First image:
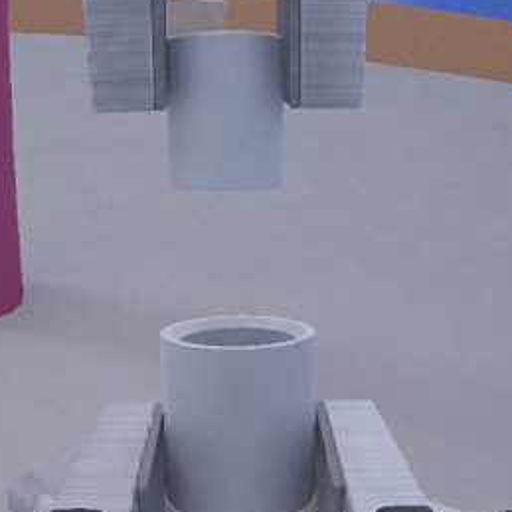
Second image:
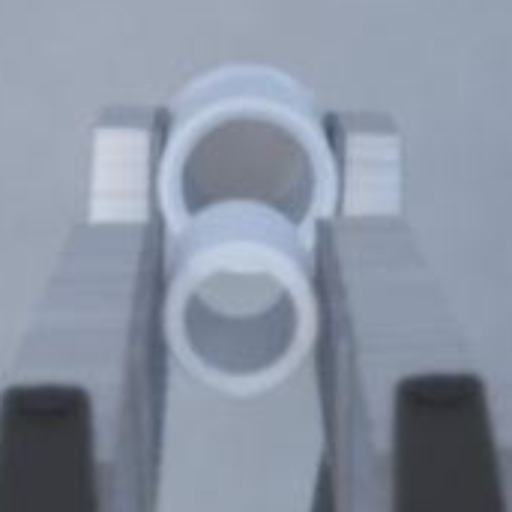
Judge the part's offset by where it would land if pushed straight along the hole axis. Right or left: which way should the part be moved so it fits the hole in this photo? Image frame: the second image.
right

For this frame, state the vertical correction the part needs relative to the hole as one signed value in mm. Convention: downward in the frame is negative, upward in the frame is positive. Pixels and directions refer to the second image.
+5.3 mm
